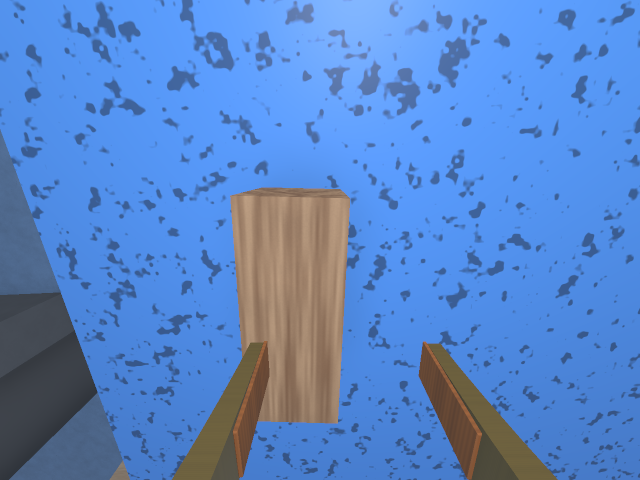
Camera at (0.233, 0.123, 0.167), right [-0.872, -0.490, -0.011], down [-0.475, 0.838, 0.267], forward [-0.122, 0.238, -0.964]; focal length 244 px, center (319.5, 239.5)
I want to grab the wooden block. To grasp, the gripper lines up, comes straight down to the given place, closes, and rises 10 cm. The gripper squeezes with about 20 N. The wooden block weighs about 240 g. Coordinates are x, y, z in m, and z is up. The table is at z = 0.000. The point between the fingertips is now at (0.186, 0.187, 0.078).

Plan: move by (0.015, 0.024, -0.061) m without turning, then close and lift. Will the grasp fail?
No.

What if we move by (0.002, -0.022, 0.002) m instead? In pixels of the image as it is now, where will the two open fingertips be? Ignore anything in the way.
(288, 320) and (451, 320)

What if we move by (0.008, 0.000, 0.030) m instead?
(224, 417) and (436, 419)

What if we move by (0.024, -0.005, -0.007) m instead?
(228, 315) and (375, 315)

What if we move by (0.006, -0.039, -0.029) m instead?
(304, 256) and (434, 256)
